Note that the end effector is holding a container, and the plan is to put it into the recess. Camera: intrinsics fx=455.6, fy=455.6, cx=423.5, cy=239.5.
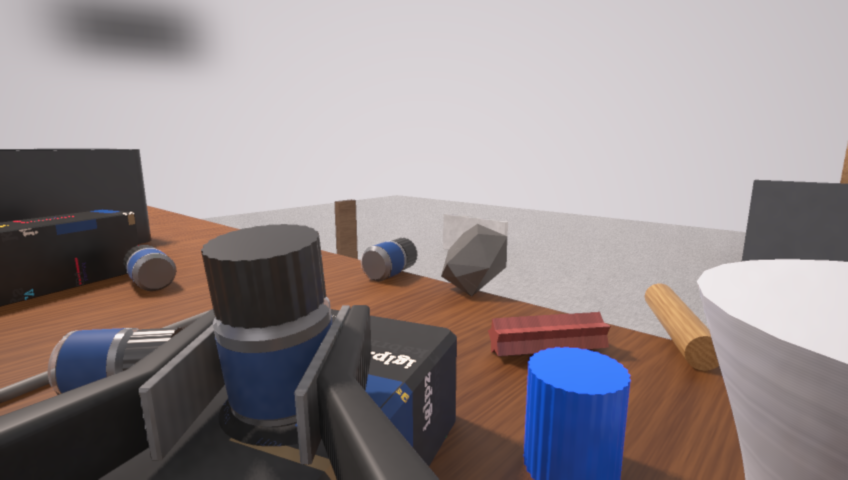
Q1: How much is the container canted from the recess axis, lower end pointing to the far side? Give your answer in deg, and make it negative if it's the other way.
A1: +5.8
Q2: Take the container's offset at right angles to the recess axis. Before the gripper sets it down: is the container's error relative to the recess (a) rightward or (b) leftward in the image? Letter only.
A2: b
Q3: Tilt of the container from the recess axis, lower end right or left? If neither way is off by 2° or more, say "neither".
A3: Right
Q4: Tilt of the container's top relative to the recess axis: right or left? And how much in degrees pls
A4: 4.0° left
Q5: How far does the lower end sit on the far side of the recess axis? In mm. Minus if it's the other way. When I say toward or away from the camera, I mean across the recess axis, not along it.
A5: 0
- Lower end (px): (287, 397)
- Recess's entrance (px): (293, 401)
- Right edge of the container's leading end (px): (329, 388)
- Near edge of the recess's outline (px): (296, 444)
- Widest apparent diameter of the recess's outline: 146 px
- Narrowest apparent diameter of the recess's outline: 74 px
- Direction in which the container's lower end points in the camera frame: [0.04, 0.95, 0.32]
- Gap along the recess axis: 1 mm
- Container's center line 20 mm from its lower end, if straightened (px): (280, 302)
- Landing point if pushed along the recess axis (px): (287, 402)
